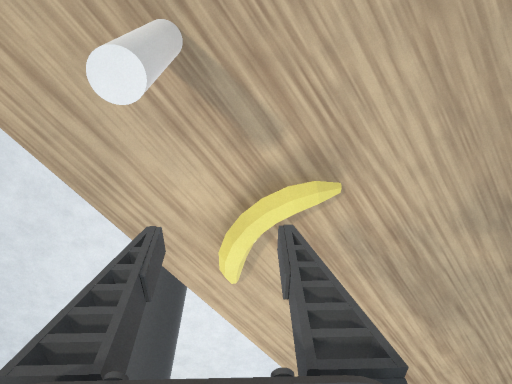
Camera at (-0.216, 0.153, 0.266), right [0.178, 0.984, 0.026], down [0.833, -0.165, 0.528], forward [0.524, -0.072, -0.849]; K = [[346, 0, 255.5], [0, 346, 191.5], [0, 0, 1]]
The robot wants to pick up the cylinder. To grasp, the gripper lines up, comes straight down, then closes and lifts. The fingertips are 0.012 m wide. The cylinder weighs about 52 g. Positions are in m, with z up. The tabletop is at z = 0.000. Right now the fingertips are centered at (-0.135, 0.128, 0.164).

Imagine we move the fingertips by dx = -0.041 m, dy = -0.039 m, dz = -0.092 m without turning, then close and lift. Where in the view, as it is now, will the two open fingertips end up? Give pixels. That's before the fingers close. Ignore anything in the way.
(105, 85) and (183, 85)

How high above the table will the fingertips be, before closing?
0.071 m

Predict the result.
It slips out as the fingers close.

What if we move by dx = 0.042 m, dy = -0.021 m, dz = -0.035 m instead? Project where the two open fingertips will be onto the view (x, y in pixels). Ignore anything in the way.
(163, 262) and (244, 261)

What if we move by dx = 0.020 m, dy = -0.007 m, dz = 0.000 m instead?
(162, 277) and (267, 276)

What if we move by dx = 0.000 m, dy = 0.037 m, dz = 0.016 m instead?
(262, 252) and (390, 250)

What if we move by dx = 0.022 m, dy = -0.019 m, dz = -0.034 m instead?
(155, 234) and (241, 233)

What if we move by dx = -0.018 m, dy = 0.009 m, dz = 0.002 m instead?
(170, 197) and (294, 196)

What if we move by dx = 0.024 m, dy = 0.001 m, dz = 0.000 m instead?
(185, 282) and (289, 280)

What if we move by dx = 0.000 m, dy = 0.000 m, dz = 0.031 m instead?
(143, 304) and (285, 302)
